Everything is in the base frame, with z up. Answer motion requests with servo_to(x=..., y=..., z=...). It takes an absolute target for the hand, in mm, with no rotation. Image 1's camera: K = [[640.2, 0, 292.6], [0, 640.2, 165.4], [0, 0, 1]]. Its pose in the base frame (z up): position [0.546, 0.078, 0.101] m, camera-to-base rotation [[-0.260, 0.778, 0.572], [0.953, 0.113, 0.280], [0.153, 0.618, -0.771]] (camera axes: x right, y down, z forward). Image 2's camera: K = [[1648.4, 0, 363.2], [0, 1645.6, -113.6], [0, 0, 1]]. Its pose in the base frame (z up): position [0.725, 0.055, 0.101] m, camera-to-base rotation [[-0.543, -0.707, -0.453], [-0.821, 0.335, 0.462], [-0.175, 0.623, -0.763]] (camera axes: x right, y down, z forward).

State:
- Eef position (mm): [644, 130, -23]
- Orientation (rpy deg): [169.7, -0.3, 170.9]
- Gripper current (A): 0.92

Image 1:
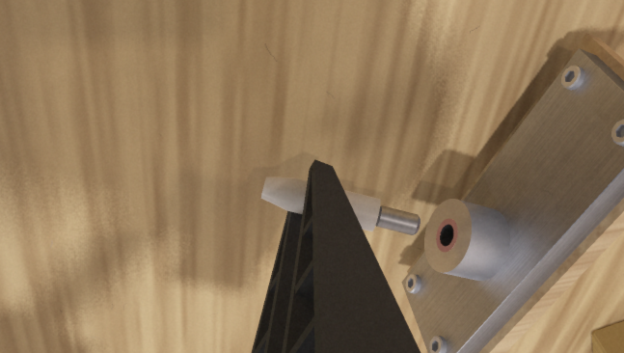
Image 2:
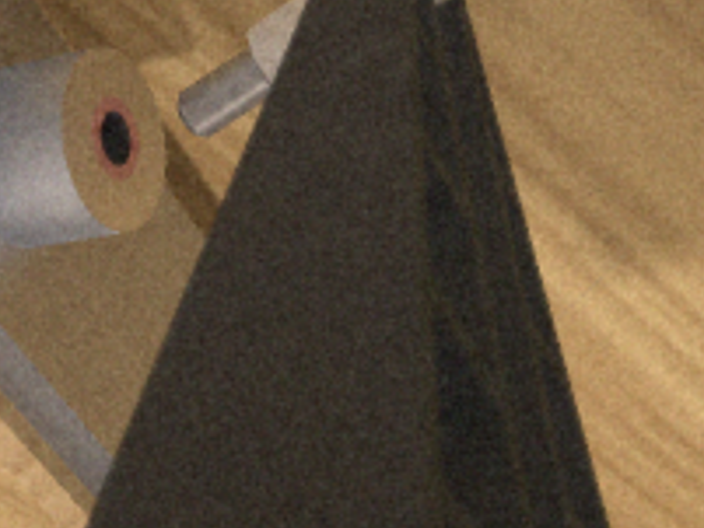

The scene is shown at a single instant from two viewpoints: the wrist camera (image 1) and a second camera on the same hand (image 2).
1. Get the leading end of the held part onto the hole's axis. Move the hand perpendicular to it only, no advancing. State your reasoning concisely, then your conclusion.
Now at [644, 130, -23]
Move by [0, 0, 1]
x: 644 + 0 = 644
y: 130 + 0 = 130
z: -23 + 1 = -22
=> servo_to(x=644, y=130, z=-22)

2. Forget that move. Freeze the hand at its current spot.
servo_to(x=644, y=130, z=-23)
